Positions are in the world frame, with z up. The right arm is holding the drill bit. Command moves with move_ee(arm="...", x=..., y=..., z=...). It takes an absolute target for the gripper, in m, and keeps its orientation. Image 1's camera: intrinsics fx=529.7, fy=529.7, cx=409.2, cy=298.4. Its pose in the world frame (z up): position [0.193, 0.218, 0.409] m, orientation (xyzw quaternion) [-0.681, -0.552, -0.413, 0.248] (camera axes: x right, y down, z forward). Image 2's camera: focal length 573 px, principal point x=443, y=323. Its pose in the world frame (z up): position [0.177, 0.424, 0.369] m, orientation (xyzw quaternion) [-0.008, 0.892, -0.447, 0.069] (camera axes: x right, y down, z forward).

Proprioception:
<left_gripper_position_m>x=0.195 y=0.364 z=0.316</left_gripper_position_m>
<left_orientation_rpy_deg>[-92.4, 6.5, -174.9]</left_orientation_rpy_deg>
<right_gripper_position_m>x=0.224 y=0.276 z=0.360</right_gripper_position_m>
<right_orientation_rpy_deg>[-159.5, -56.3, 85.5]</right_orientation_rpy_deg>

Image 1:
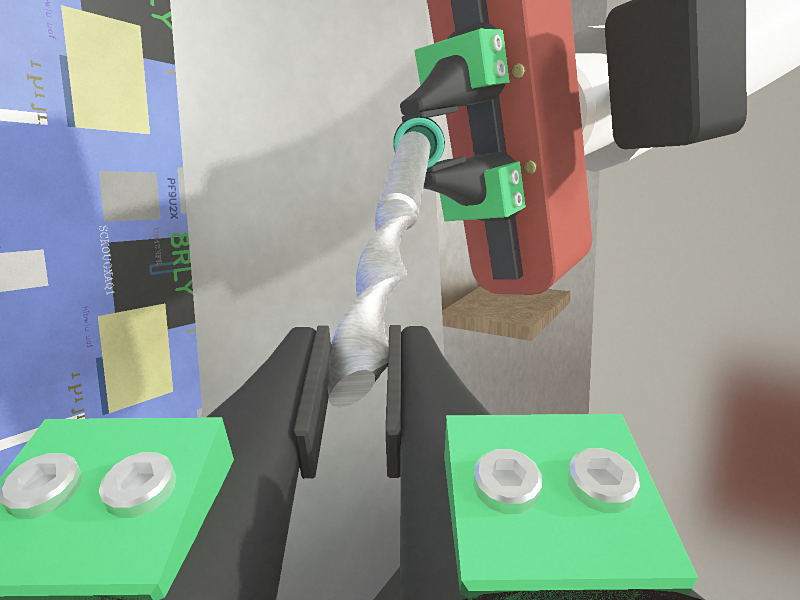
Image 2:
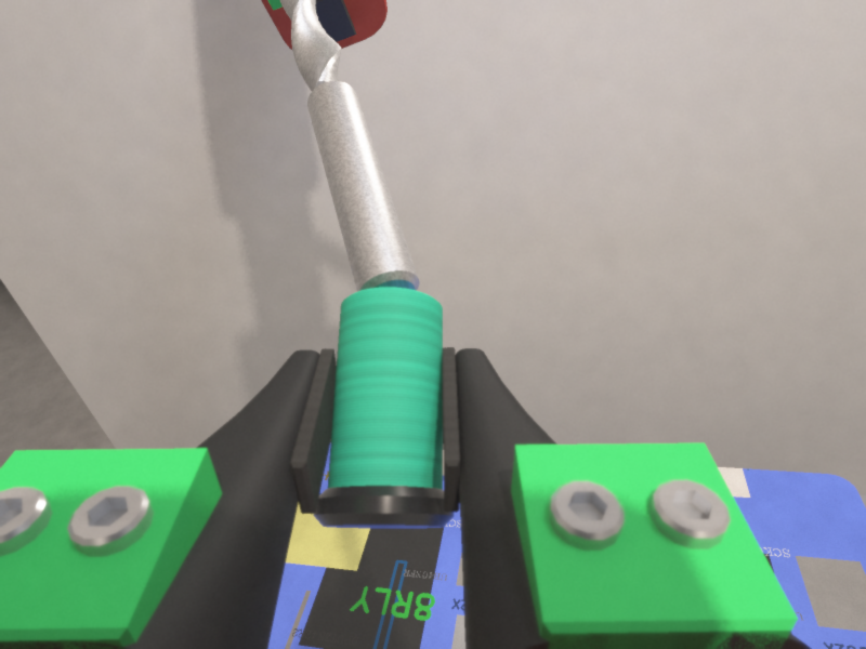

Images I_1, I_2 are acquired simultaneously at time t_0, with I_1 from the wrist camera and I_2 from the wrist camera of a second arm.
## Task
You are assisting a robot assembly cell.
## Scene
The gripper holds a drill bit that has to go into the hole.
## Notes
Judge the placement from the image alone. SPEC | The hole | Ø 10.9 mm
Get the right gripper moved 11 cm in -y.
move_ee(arm="right", x=0.224, y=0.166, z=0.360)
